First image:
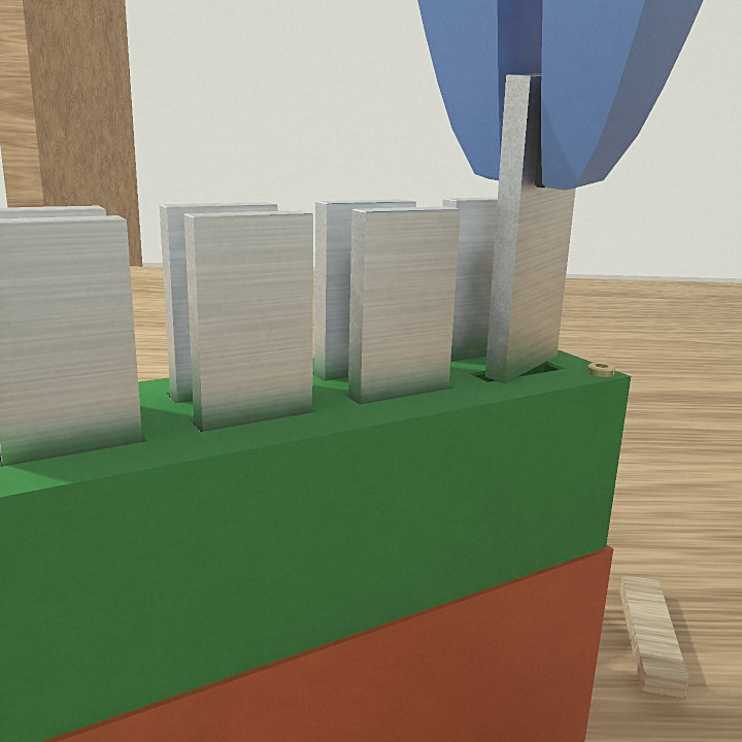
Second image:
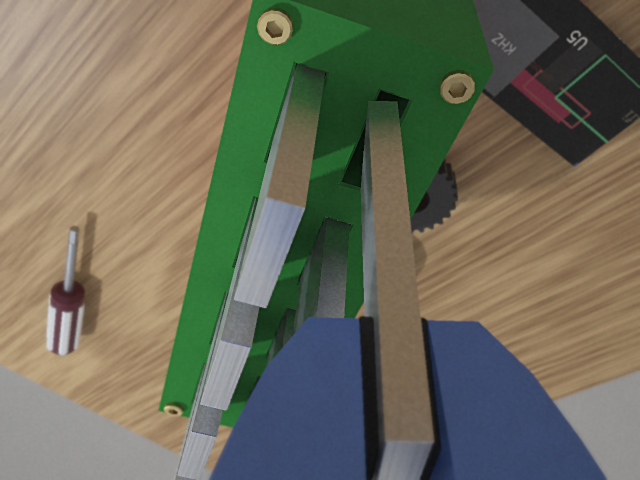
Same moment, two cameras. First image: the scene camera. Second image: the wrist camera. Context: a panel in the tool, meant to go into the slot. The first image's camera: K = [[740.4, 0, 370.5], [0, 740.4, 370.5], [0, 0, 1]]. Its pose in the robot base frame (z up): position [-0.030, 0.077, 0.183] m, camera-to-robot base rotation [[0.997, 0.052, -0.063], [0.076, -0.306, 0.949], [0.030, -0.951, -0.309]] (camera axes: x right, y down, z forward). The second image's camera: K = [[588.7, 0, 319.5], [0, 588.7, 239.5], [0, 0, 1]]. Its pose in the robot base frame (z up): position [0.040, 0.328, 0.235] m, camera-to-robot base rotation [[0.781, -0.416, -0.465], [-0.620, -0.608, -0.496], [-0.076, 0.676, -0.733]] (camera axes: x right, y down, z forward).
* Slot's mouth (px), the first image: [518, 371]
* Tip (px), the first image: [522, 366]
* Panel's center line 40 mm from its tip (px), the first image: [535, 216]
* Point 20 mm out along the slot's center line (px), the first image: [525, 297]
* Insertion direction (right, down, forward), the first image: [-0.03, 0.95, 0.31]
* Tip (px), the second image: [377, 148]
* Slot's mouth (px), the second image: [373, 144]
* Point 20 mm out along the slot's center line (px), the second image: [372, 200]
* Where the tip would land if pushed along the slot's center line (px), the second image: [377, 144]
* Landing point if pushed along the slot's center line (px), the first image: [521, 371]

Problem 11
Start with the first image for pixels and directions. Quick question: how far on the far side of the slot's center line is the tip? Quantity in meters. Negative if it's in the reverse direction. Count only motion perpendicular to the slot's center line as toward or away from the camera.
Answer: -0.0003

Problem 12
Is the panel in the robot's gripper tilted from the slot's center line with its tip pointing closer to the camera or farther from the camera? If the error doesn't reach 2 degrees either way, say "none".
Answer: Farther

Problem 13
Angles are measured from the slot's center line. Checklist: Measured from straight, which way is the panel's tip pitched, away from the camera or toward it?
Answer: The tip is pitched 6° away from the camera.

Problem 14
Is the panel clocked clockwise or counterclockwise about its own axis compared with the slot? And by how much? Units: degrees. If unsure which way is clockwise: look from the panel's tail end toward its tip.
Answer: Counterclockwise, 17 degrees

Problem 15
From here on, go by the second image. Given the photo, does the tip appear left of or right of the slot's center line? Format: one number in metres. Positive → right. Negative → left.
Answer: +0.0010

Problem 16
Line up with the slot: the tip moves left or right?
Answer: Left
